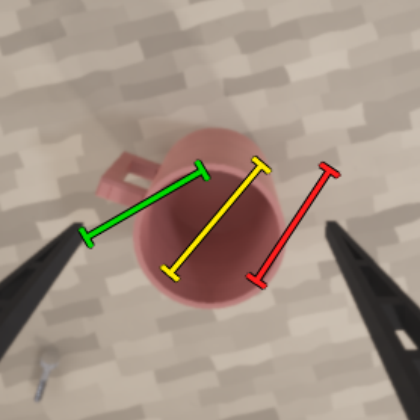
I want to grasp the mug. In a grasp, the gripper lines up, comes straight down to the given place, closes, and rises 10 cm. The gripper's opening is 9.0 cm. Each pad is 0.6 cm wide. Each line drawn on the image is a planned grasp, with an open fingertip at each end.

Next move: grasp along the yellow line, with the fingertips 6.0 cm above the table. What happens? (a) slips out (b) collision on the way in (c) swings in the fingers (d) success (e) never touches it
d
